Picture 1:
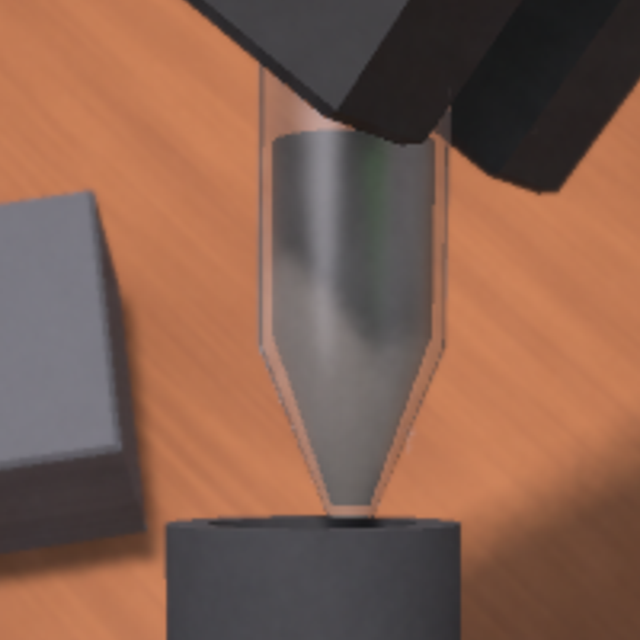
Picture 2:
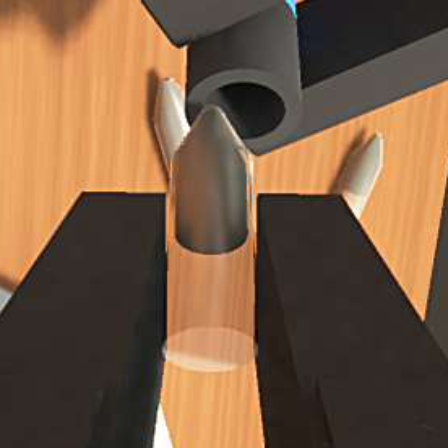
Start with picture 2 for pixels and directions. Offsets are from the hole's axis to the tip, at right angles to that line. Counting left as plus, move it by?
-5.0 mm
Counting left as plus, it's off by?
5.0 mm
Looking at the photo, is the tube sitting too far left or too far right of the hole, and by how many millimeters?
Too far left, 5.0 mm
